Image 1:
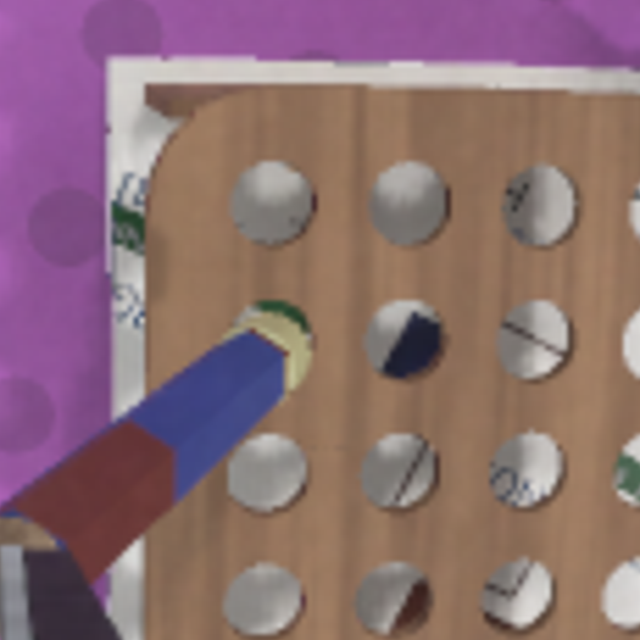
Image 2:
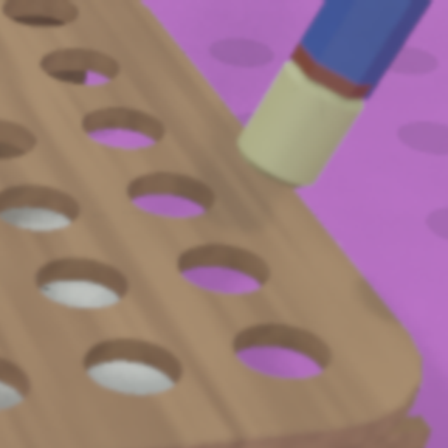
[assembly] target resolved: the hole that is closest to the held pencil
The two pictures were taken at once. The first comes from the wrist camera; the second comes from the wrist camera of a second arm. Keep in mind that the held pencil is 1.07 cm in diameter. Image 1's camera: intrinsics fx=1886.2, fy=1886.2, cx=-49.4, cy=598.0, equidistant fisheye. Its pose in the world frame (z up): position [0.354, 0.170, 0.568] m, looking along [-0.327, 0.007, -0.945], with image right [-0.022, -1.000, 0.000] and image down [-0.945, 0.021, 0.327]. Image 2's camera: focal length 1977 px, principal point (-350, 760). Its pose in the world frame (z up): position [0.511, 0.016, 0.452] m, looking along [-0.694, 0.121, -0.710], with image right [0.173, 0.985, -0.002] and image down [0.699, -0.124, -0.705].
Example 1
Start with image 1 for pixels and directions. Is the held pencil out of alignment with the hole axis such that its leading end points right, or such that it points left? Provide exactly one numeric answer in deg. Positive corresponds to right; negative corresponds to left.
22
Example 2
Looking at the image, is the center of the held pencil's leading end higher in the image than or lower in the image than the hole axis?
higher
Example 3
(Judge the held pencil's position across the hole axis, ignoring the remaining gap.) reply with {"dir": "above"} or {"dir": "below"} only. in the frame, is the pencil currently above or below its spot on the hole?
{"dir": "above"}
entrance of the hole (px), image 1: (271, 341)
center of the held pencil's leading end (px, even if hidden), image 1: (271, 352)
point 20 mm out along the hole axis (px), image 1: (297, 373)
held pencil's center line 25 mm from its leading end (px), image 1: (226, 390)
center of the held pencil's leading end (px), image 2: (271, 168)
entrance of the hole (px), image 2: (223, 268)
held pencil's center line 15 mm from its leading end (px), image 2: (342, 56)
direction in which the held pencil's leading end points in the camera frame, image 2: [-0.36, 0.69, 0.62]
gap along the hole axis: 14.6 mm
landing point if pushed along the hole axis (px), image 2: (246, 272)
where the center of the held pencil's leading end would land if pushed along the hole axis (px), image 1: (254, 330)
